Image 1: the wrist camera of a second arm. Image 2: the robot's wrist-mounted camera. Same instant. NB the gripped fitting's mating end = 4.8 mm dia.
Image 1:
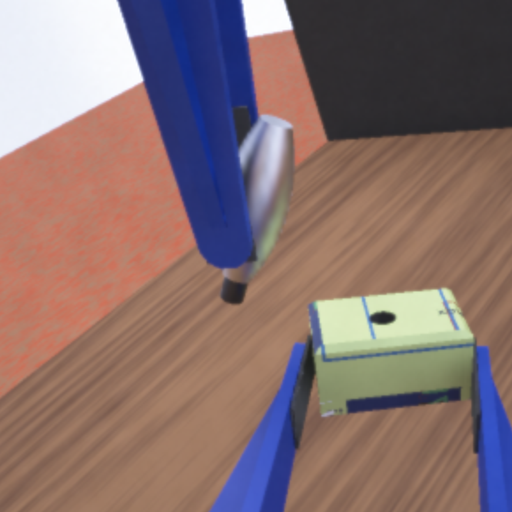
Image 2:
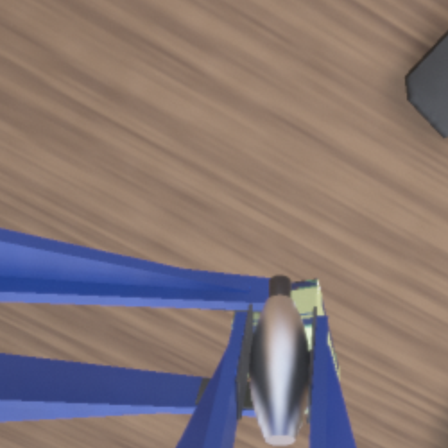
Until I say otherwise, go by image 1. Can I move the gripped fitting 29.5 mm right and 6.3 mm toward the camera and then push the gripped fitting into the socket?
Not yet. Swing the gripped fitting's rear end 21 deg left, pivoting on its leading end. Then make that move, and slide it straight in.
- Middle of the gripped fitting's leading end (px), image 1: (231, 298)
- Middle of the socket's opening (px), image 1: (382, 317)
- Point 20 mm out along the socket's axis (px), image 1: (379, 222)
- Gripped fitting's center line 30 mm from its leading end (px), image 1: (268, 153)
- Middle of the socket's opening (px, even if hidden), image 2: (282, 371)
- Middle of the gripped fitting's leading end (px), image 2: (279, 281)
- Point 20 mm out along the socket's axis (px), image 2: (276, 433)
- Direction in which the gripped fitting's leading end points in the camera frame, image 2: [-0.02, -0.91, 0.41]
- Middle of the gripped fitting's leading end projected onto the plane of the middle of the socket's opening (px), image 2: (281, 269)
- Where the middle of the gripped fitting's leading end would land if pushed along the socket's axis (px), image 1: (234, 316)
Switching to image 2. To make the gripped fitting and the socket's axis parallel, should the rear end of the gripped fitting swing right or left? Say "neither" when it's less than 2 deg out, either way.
Left
